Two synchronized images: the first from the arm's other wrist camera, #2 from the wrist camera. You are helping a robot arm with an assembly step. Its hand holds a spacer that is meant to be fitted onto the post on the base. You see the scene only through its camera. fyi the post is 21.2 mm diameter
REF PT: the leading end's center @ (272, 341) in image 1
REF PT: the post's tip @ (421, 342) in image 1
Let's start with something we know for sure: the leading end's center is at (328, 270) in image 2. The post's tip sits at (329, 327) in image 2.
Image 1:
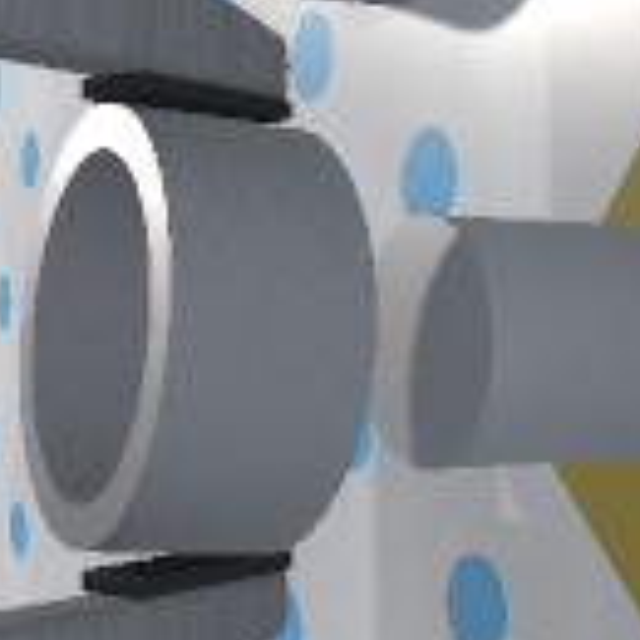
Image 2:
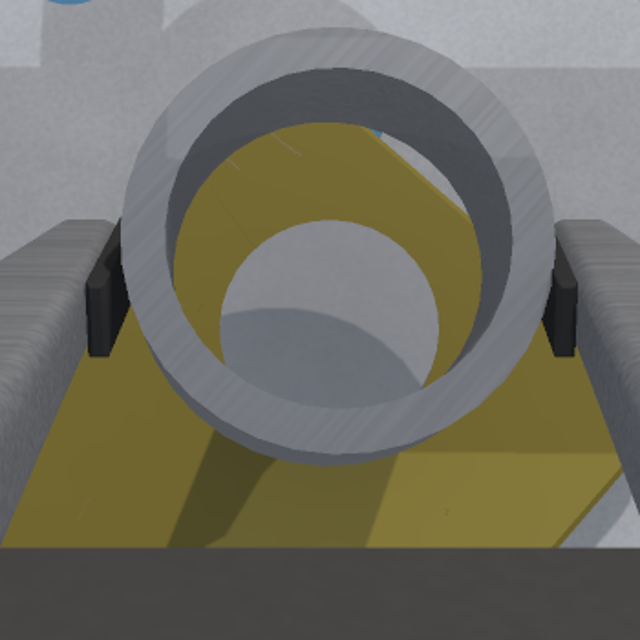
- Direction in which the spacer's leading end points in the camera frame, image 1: [0.89, 0.07, 0.46]

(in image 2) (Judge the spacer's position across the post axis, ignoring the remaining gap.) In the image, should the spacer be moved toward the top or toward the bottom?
Bottom

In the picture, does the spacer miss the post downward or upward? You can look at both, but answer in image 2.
It misses upward in the picture.
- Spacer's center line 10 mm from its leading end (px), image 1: (158, 332)

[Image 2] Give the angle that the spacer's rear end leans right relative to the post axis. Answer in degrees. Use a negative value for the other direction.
4

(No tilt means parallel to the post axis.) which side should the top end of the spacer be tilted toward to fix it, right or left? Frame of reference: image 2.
left
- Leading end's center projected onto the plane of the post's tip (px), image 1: (400, 340)
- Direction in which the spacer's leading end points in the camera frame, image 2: [-0.07, 0.22, 0.97]
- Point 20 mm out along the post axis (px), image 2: (325, 293)
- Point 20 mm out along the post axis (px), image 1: (199, 343)
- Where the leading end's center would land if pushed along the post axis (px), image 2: (330, 292)
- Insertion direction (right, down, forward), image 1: [0.89, 0.00, 0.46]
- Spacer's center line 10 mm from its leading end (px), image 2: (335, 249)

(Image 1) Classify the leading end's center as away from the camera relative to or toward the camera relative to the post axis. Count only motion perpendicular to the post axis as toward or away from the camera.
Away

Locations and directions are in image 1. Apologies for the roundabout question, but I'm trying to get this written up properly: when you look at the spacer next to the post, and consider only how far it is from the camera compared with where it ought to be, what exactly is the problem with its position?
It's too far from the camera
